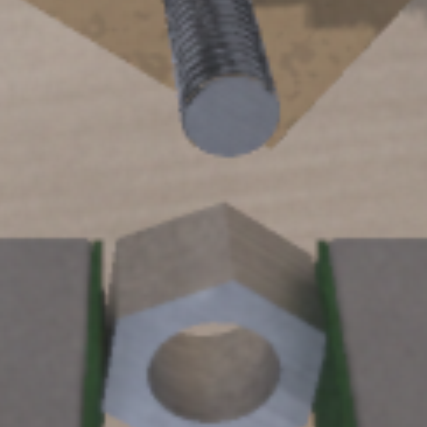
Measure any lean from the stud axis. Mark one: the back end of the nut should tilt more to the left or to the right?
right
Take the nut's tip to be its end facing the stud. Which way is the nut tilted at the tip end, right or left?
Right
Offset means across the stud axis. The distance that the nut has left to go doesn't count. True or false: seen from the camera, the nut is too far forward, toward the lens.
True
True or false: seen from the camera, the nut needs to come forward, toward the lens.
False
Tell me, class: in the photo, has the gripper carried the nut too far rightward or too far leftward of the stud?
It has carried it too far leftward.
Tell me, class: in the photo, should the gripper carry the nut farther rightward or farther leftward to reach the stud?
It should carry it farther rightward.
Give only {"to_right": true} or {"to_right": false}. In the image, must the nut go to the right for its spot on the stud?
{"to_right": true}
